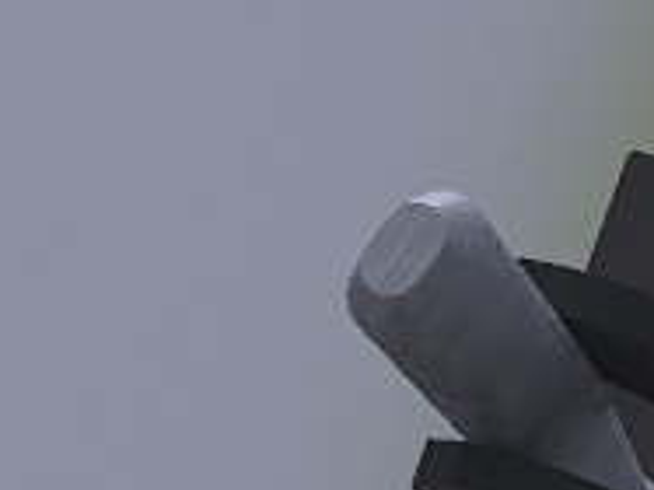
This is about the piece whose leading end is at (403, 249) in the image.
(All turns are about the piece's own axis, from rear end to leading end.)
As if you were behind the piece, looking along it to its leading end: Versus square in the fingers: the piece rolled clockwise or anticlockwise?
Anticlockwise
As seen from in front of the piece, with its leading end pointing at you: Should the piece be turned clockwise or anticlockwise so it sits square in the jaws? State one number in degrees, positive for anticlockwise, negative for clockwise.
+18
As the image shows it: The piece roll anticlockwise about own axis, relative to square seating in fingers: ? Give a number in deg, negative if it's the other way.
-18
